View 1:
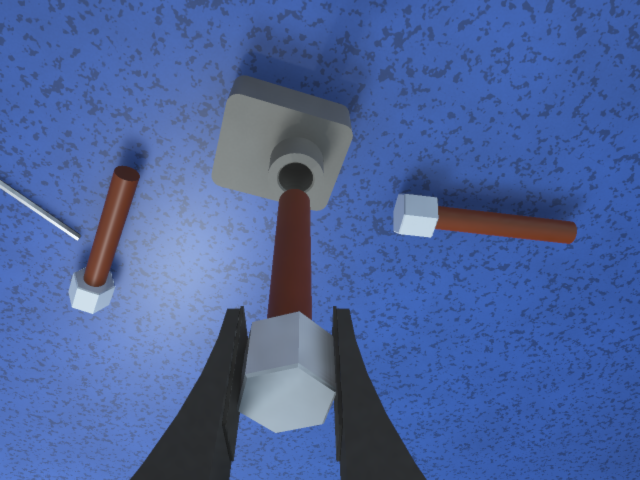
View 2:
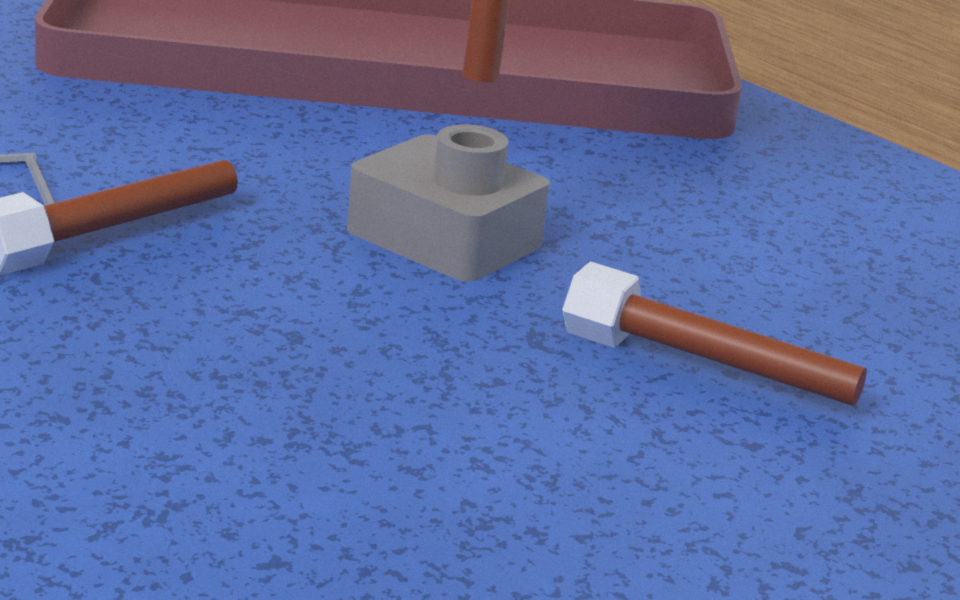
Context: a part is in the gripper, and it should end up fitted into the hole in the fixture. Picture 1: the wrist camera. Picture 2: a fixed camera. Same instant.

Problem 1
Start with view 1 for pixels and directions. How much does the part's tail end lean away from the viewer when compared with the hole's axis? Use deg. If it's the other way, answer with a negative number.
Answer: -4.3

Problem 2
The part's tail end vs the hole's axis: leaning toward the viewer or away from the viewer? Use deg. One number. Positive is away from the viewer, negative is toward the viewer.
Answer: -4.3

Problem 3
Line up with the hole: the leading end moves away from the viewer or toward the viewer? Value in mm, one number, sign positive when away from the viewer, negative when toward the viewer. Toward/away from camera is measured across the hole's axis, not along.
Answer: 1.2

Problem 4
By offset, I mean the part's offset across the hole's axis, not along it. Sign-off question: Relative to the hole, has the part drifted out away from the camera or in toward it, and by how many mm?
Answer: In toward the camera, 1.2 mm
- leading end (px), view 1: (294, 203)
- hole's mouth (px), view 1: (295, 178)
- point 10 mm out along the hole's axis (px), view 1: (295, 193)
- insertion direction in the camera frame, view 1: [0.00, -0.60, 0.80]
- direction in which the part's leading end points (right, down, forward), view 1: [-0.01, -0.54, 0.84]
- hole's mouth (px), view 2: (472, 138)
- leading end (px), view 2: (480, 76)
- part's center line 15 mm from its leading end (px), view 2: (487, 23)
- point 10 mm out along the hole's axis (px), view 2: (476, 104)
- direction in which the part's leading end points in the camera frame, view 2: [-0.13, 0.91, 0.39]
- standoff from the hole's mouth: 17.9 mm
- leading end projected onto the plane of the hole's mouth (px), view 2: (474, 136)
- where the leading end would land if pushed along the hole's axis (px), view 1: (295, 175)

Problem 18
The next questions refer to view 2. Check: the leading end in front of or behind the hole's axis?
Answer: behind

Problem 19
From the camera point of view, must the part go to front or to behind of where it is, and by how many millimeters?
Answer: To front, 1.1 mm

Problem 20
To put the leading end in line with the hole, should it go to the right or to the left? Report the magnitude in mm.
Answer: left, 0.4 mm
